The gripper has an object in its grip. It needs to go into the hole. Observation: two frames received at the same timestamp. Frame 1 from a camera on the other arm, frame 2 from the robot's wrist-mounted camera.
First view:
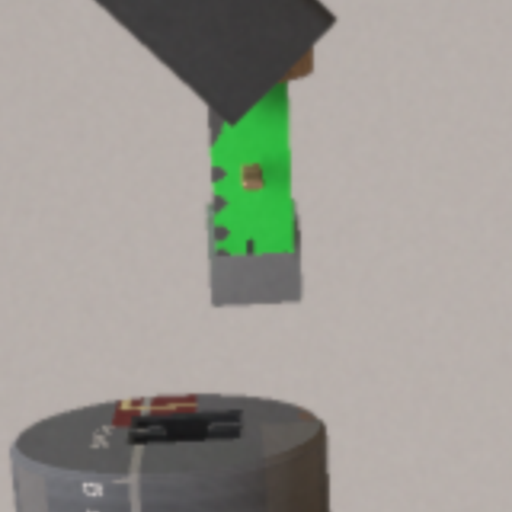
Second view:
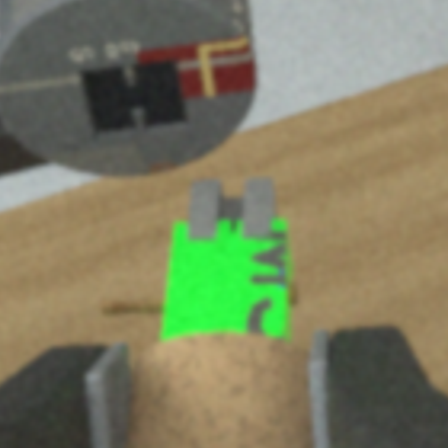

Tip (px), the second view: (236, 204)
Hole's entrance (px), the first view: (186, 426)
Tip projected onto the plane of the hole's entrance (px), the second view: (230, 134)
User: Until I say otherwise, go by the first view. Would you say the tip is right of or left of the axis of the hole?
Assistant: Right
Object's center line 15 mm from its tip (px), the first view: (249, 157)
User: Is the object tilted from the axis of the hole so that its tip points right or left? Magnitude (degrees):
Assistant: 0°
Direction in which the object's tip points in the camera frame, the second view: [0.00, -0.74, 0.68]
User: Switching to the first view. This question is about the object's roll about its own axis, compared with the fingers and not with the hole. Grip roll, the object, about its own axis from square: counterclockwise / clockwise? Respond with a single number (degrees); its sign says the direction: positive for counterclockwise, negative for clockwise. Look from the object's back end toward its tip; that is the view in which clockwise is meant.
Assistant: 0
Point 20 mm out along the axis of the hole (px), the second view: (139, 222)
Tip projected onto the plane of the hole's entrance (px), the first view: (261, 397)
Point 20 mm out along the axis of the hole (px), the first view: (174, 235)
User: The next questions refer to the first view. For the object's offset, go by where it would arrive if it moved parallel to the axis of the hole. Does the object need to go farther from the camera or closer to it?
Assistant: Closer to the camera, by 10.8 mm.
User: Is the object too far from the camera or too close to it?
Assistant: Too far from the camera, by 10.8 mm.
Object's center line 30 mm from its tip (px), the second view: (223, 412)
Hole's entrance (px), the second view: (134, 99)
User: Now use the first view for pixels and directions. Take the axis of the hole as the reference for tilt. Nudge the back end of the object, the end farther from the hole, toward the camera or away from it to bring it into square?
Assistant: Away from it
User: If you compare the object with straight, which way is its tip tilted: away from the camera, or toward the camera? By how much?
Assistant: Away from the camera, 7 degrees
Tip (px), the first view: (255, 292)
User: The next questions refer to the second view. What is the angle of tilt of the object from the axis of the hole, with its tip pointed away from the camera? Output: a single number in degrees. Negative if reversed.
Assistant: -1
